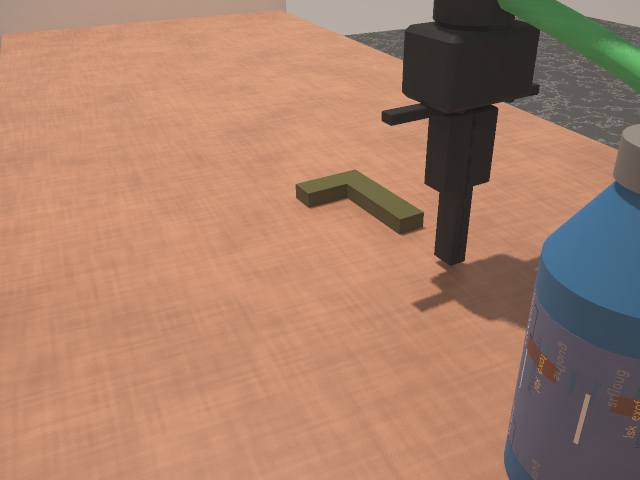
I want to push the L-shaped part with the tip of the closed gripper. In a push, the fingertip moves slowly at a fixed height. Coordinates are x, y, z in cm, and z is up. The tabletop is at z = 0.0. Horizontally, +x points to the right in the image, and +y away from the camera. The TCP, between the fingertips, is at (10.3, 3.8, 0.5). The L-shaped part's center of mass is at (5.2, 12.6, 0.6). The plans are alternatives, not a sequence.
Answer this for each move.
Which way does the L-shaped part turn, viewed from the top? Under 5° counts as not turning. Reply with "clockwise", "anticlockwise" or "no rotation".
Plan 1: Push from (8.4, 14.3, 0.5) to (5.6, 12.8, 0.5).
no rotation
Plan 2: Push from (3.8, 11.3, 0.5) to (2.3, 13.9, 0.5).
clockwise
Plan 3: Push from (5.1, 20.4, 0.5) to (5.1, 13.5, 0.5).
no rotation
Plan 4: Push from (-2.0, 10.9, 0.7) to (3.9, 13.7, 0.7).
clockwise
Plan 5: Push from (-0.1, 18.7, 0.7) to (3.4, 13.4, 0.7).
anticlockwise
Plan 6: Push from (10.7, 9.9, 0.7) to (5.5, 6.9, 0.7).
clockwise
